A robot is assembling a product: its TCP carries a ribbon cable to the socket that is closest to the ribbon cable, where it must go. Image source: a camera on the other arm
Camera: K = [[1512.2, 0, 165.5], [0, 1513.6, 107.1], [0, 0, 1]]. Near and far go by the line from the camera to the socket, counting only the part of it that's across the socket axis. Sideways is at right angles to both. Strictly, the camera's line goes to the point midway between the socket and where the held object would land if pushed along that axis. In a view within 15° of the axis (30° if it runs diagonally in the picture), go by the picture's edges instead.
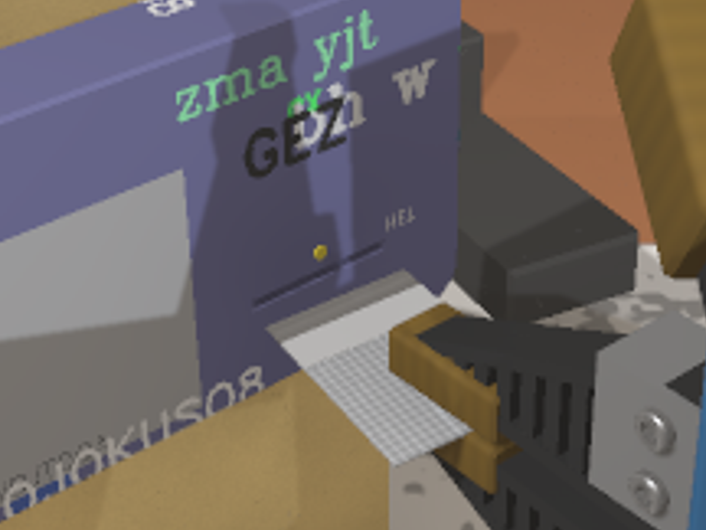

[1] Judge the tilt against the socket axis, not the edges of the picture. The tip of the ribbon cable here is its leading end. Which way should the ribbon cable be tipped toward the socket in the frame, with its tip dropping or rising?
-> dropping
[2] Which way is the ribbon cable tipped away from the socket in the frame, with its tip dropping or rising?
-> rising
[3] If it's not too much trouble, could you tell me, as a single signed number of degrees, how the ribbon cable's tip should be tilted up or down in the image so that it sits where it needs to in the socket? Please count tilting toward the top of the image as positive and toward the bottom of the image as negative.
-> -7°
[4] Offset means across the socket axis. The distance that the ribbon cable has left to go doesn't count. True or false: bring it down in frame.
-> False
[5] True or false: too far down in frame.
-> True
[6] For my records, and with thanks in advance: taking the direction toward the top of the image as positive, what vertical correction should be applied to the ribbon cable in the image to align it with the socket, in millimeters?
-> +1.5 mm
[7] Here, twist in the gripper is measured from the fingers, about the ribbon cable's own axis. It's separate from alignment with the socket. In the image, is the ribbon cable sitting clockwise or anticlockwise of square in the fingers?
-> anticlockwise
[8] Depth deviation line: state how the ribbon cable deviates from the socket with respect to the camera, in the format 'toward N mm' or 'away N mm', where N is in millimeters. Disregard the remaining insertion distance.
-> away 1.3 mm
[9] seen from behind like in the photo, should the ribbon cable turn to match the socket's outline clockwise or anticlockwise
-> clockwise
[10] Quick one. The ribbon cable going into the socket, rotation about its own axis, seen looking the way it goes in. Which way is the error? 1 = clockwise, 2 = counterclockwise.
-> 2
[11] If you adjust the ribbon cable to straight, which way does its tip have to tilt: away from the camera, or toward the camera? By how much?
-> Toward the camera, 5 degrees
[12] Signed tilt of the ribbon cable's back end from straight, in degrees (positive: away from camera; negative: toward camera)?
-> -5°
